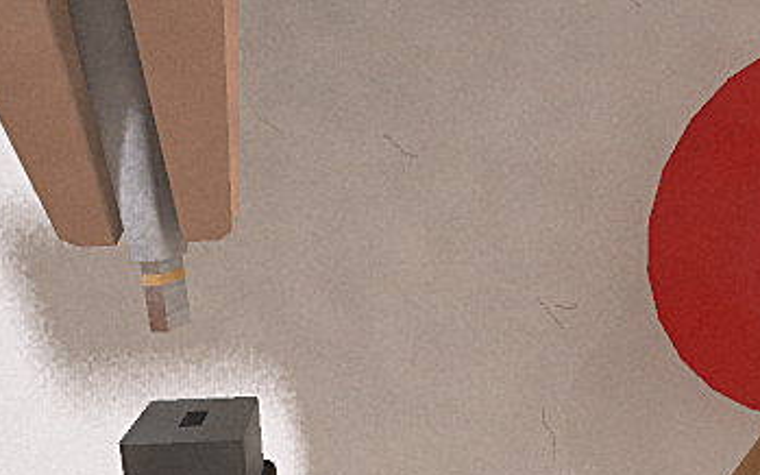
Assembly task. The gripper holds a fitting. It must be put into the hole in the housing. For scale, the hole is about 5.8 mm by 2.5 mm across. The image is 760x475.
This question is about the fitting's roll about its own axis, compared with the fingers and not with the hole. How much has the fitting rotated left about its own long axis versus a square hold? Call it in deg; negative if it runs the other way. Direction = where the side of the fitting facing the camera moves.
16

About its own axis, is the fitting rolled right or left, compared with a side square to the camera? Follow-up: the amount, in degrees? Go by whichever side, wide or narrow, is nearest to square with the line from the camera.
29 degrees left

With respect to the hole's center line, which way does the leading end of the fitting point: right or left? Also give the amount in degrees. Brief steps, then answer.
Leading end at [171, 326]
30 mm back along its center line: [129, 40]
If it were straight, that would be at [140, 40]
The difference has a component of 10.9 px left
At about 10.38 px/mm, that's 10.9 / 10.38 = 1.1 mm
Its tail end leans asin(1.1 / 30) = 2° that way, so its leading end points right
Answer: 2 degrees right
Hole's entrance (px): [194, 418]
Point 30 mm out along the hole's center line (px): [165, 152]
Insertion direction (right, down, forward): [0.00, 0.95, 0.30]
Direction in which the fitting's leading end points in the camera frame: [0.04, 0.95, 0.31]
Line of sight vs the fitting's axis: 79 degrees
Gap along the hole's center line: 11.0 mm
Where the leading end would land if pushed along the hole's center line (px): [181, 418]
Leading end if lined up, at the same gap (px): [184, 326]
